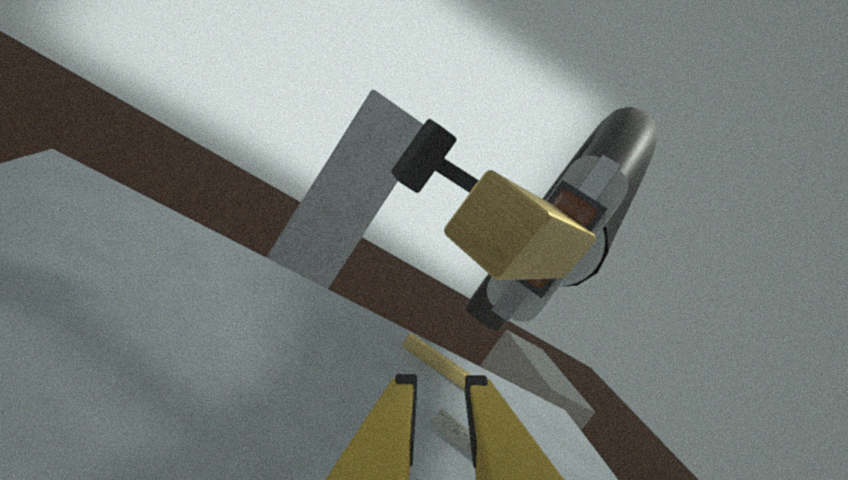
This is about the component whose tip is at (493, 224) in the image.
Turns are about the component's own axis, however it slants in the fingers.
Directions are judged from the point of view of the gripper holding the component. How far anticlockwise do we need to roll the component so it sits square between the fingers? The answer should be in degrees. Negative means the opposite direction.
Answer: -4
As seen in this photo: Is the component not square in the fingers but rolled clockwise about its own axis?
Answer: yes
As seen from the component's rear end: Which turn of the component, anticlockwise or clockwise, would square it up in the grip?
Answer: clockwise
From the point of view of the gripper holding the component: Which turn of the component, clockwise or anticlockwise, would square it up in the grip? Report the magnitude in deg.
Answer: clockwise, 4°
